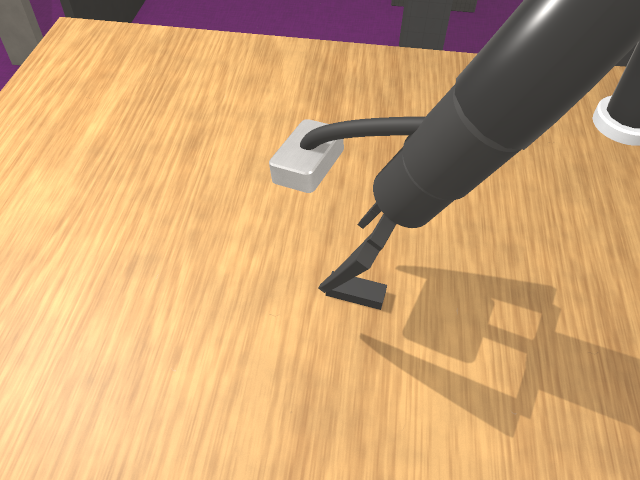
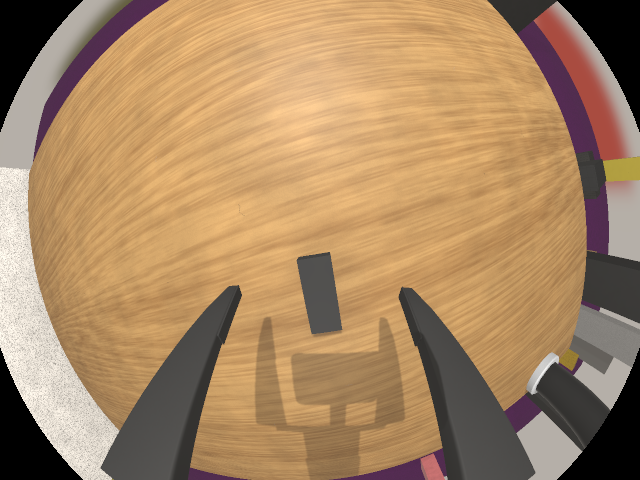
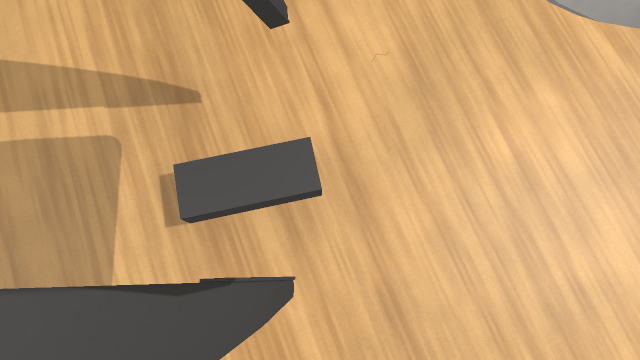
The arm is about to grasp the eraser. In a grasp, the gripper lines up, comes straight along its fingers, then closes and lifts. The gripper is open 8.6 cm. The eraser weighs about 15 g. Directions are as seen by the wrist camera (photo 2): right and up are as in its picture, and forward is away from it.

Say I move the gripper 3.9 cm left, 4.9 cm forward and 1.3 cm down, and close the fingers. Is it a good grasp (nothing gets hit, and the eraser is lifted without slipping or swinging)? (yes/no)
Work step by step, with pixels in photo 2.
Open fingertips: [219, 289] and [325, 294]
Their height above the table: 0.8 cm
Way in: a finger hits the eraser at [326, 305].
Answer: no

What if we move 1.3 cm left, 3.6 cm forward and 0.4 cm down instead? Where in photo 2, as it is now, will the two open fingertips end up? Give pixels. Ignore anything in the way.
[241, 282] and [362, 285]

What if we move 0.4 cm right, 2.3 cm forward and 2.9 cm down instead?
[261, 324] and [390, 325]

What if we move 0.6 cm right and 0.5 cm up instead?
[249, 282] and [409, 282]
